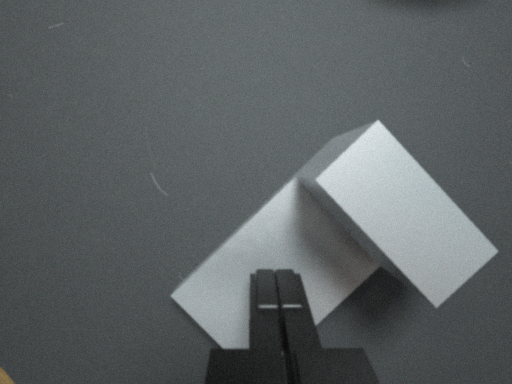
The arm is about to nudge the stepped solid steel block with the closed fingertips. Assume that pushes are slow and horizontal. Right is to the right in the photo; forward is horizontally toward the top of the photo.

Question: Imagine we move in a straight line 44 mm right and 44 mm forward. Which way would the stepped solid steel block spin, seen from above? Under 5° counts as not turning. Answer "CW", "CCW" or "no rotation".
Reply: no rotation
